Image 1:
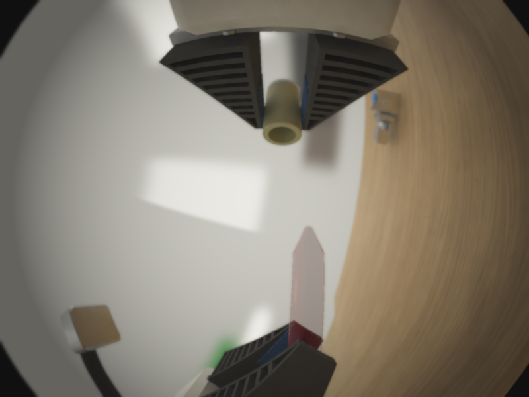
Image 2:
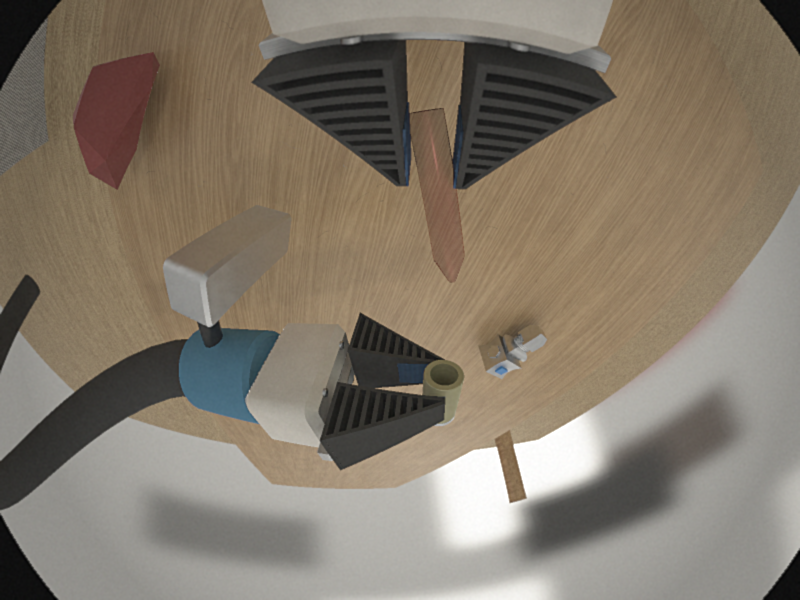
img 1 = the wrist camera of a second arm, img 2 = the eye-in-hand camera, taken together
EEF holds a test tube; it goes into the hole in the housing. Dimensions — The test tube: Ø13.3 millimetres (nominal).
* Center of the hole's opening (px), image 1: (282, 135)
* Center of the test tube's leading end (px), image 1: (308, 227)
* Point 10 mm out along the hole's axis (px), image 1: (281, 151)
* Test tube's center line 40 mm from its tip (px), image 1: (306, 321)
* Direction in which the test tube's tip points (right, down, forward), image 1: [0.06, -0.88, 0.47]
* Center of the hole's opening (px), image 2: (444, 374)
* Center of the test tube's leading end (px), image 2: (452, 280)
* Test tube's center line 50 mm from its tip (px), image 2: (435, 166)
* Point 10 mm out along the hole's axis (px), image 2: (446, 361)
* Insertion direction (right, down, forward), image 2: [-0.01, 0.81, 0.59]
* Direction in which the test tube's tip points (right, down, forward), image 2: [0.19, 0.80, 0.58]
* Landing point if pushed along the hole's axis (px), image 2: (443, 355)
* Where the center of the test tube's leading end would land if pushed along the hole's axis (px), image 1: (306, 136)
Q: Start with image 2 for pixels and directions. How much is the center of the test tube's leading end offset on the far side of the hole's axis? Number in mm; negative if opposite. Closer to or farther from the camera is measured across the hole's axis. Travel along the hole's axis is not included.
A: +13
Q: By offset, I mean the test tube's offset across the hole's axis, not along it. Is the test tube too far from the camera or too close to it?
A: Too far from the camera, by 13 mm.
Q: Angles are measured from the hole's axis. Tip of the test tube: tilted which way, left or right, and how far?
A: 11° to the right
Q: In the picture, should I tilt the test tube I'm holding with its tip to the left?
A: Yes
